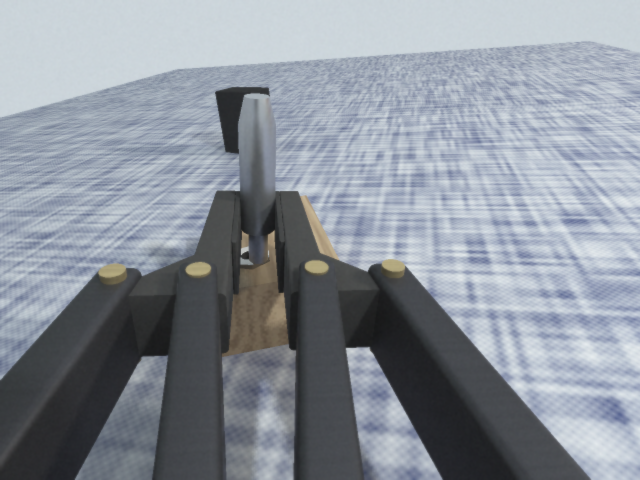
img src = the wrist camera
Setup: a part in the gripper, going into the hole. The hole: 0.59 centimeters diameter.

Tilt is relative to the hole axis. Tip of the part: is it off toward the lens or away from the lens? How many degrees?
Away from the lens, 4°
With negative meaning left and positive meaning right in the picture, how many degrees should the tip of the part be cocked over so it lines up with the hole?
7°
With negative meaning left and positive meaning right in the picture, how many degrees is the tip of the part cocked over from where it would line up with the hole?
-7°
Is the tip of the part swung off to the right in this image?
No.
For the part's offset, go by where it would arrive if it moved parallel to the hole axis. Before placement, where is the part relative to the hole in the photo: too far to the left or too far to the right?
It's too far to the right.
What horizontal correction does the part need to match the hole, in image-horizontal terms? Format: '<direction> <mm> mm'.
left 2 mm
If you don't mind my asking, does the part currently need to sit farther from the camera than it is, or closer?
farther
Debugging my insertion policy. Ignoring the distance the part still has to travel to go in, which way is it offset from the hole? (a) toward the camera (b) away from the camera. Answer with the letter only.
a
